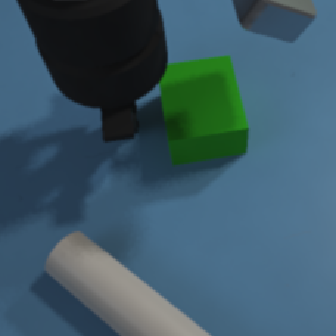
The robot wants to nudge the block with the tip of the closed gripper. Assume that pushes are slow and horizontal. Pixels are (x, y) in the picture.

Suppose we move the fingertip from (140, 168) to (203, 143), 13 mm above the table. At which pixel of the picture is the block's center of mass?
(201, 109)

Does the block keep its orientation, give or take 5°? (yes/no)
no
